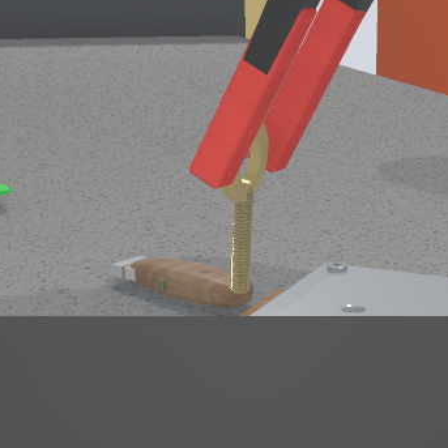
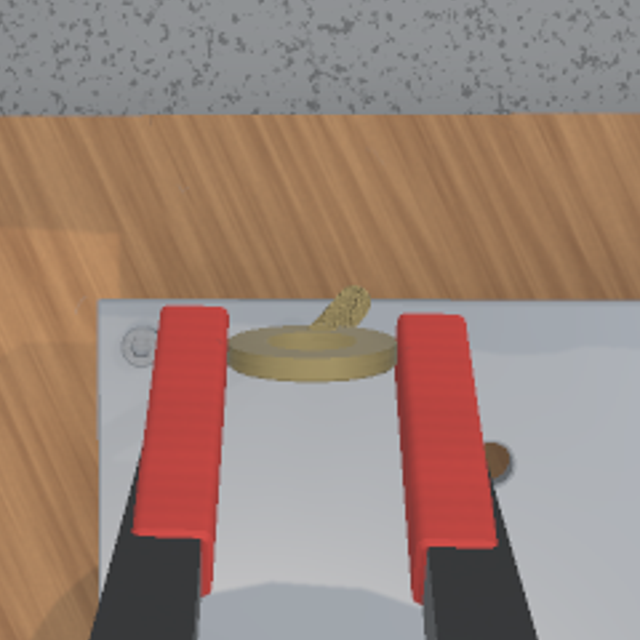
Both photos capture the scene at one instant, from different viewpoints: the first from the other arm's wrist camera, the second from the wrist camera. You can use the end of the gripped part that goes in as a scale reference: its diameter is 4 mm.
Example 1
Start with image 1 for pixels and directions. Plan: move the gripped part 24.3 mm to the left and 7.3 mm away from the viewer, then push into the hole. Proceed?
No. That move goes the wrong way. Tilt the gripped part's rear end 3.5° to the left and 10.6° away from the viewer, pivoting on its tip. Shift the gripped part 24.3 mm to the right and 7.3 mm away from the viewer. Then push it straight in.

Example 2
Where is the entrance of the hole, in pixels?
(352, 308)

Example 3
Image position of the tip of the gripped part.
(240, 289)

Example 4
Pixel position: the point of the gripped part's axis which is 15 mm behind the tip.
(242, 225)

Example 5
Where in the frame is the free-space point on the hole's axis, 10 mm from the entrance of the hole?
(353, 265)

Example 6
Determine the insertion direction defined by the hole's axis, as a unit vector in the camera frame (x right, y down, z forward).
[0.00, 0.96, 0.29]

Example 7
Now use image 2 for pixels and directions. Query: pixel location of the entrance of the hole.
(491, 464)

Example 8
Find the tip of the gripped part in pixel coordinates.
(354, 302)

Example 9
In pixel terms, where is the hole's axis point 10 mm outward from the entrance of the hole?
(497, 476)

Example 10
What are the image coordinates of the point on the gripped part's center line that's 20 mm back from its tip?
(326, 335)

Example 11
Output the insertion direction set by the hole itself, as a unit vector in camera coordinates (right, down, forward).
[0.06, -0.04, 1.00]

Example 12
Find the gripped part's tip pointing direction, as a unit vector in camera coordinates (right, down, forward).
[0.21, -0.17, 0.96]

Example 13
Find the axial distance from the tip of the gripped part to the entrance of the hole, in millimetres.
6.7 mm

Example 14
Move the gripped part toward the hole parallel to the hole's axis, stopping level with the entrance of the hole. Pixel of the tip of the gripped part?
(354, 299)

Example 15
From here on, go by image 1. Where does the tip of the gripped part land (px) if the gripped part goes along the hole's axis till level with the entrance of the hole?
(240, 319)
